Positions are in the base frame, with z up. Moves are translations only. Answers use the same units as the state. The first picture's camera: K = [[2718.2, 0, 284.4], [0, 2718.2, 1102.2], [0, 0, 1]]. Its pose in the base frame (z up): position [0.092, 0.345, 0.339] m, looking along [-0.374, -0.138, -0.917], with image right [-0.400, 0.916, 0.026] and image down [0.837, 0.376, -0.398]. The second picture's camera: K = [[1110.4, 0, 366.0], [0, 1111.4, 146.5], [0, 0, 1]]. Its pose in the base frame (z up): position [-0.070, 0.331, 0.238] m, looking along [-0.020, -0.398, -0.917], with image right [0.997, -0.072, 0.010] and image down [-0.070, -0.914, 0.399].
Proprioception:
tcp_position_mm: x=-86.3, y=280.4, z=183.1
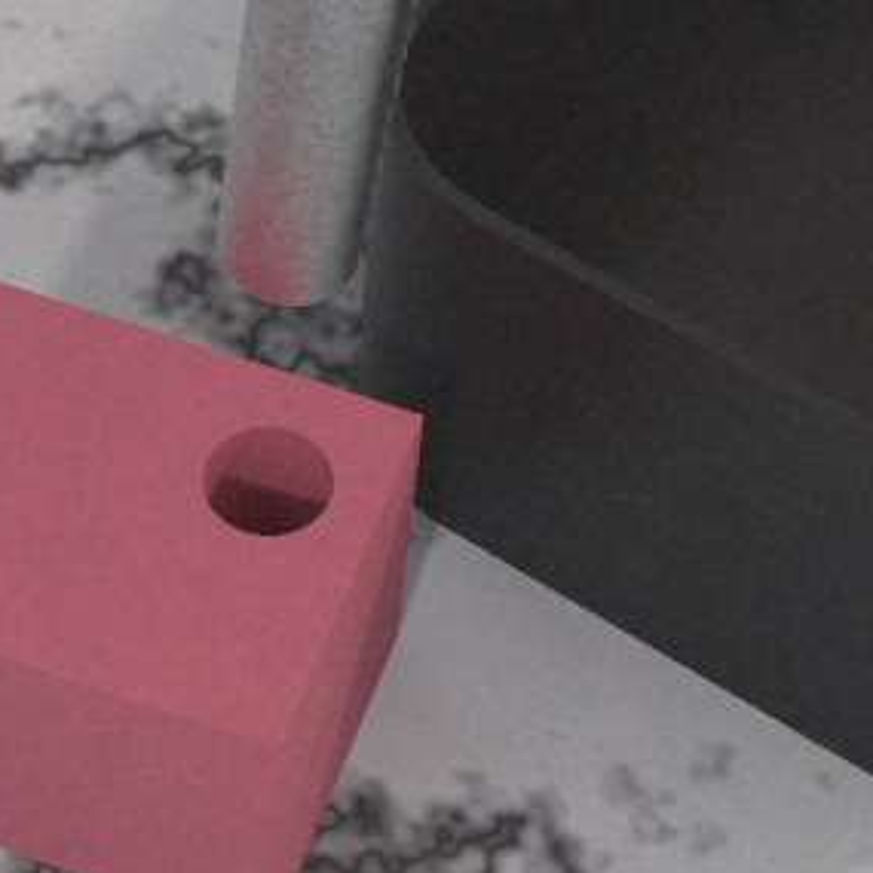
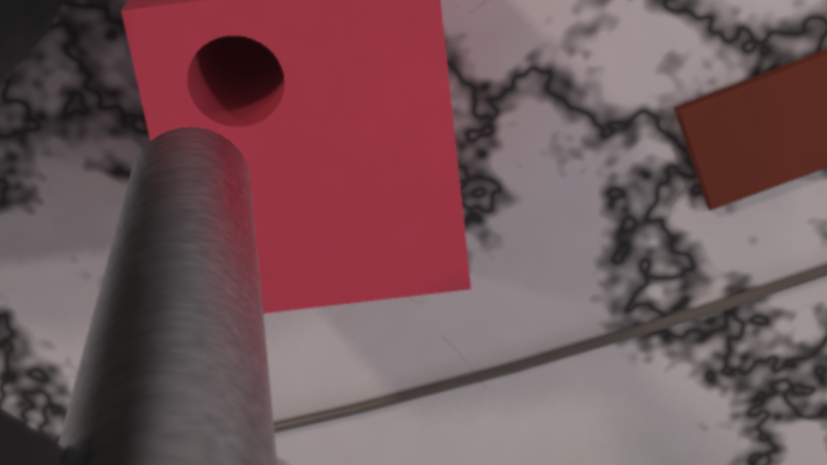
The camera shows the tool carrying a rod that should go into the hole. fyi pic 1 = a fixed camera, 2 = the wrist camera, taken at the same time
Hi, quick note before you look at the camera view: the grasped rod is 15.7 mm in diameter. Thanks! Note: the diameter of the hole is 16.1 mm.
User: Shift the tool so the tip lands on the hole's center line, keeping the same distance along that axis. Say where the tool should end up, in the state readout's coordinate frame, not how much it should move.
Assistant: x=-84.5, y=279.6, z=183.1

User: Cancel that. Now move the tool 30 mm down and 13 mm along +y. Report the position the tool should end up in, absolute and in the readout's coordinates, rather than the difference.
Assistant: x=-86.3, y=293.4, z=153.1
